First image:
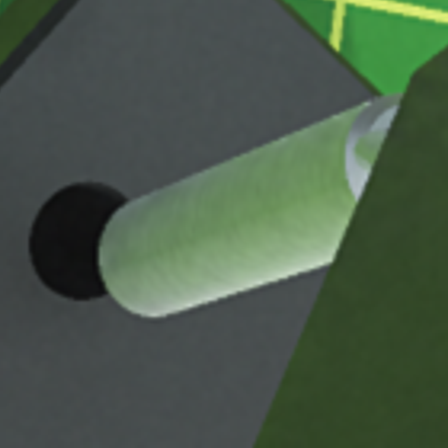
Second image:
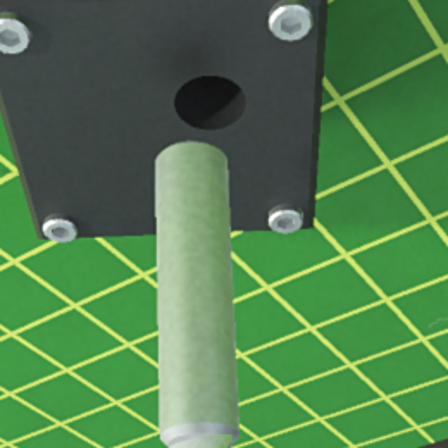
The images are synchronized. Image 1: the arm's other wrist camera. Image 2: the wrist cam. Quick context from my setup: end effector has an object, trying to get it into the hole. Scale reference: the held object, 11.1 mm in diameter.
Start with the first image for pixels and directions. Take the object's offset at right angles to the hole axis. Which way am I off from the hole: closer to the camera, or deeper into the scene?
Deeper into the scene.

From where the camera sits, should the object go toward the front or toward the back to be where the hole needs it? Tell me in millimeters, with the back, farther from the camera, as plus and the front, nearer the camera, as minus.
-2 mm

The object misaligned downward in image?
Yes

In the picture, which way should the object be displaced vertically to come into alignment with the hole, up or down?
Up

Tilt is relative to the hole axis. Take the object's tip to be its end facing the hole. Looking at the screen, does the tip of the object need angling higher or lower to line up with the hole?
Higher

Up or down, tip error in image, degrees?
Down 7°

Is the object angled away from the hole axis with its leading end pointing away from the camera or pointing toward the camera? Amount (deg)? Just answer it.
toward, 6°

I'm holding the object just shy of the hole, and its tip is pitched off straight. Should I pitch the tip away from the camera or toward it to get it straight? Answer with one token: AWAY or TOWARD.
AWAY
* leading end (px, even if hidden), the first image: x=148, y=257
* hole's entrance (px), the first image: x=86, y=240
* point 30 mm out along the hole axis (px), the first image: x=199, y=229
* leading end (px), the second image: x=191, y=157
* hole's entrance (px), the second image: x=210, y=103
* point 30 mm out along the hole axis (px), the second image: x=212, y=251
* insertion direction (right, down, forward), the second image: [-0.01, -0.86, 0.50]
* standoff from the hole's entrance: 12 mm
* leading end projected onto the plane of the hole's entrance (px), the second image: x=191, y=104
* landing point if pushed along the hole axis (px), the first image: x=107, y=260
